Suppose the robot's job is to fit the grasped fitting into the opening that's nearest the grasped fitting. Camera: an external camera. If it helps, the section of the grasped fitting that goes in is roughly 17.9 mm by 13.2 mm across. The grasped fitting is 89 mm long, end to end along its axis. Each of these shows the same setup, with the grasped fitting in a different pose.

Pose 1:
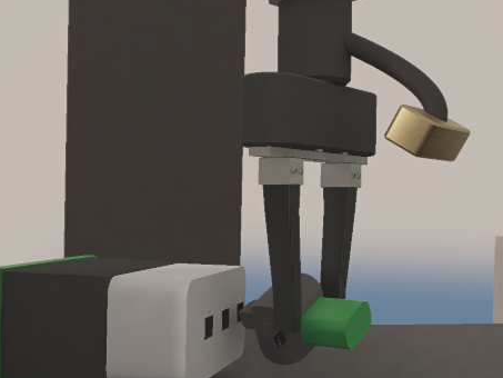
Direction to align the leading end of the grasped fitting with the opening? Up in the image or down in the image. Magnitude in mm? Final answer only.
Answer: up, 1 mm
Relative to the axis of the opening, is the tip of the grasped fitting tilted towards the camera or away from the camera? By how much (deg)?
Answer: away, 21 deg
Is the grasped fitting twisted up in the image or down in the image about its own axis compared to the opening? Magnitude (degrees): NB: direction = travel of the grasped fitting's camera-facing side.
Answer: down, 25 deg
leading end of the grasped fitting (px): (244, 313)

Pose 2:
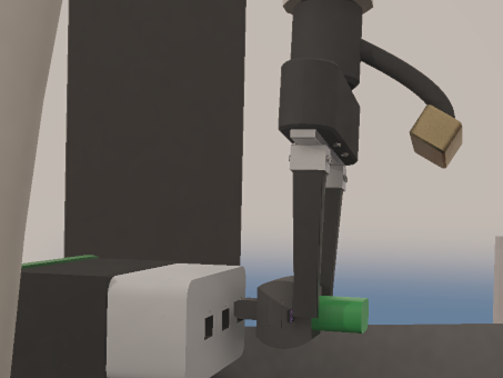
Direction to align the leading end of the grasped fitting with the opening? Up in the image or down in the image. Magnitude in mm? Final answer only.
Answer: down, 3 mm
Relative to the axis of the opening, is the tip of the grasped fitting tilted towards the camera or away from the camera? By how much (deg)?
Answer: away, 1 deg
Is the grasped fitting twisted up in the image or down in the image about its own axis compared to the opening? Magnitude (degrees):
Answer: 0 deg
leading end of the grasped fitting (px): (236, 307)

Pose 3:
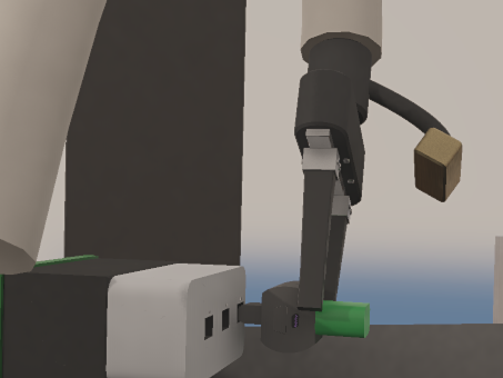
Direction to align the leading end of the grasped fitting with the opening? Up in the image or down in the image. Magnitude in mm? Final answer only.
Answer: 0 mm
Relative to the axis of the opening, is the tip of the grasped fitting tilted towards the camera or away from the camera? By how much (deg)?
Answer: 0 deg
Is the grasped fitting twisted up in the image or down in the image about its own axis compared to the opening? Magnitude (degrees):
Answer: 0 deg
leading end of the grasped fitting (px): (240, 312)

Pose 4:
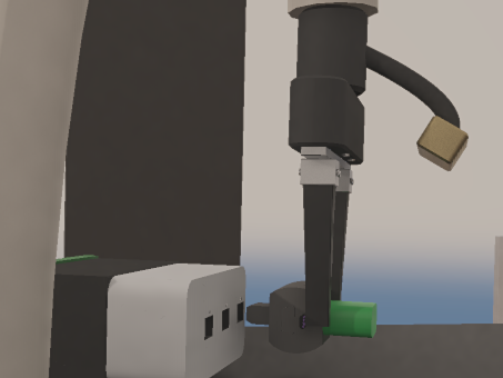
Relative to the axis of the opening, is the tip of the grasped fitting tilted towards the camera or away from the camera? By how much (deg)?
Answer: 0 deg
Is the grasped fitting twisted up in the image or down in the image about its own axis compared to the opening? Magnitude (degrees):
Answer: down, 1 deg
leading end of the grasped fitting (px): (248, 312)

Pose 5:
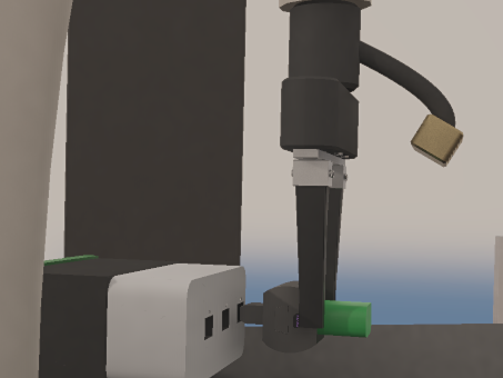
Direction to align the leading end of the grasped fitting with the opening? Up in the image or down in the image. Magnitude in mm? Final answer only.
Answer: 0 mm
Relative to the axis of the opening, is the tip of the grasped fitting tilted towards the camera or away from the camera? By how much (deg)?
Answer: 0 deg
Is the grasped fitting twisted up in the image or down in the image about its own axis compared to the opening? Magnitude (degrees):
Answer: 0 deg
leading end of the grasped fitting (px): (242, 312)

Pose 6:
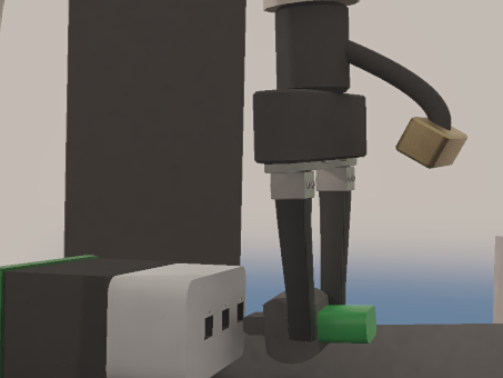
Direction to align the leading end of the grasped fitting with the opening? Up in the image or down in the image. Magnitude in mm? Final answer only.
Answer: up, 7 mm
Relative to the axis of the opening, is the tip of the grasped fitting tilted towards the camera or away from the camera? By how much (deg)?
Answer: away, 5 deg
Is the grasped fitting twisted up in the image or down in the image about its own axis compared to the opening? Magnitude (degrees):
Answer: down, 5 deg
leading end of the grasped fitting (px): (245, 323)

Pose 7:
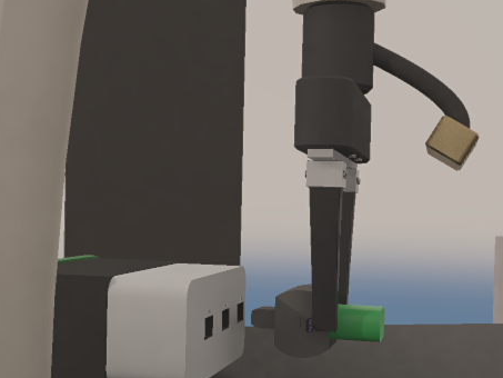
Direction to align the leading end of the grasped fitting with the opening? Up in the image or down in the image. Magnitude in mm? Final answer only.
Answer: up, 2 mm
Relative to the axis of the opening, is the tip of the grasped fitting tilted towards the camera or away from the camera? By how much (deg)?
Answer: 0 deg
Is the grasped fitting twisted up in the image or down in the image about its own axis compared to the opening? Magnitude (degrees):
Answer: 0 deg
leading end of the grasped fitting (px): (253, 316)

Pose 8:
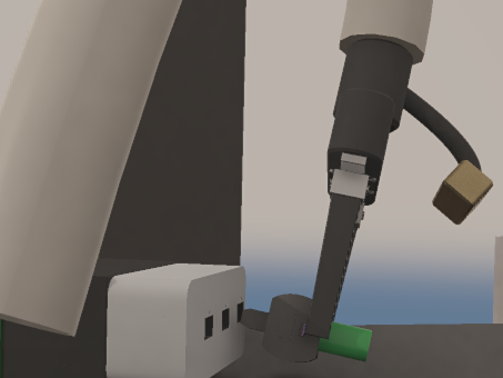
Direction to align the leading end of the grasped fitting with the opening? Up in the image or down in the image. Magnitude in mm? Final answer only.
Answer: up, 3 mm
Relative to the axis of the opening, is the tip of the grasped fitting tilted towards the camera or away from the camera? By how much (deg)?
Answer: towards, 7 deg
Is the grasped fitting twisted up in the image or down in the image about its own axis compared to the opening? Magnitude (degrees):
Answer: up, 11 deg
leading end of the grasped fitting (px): (242, 316)
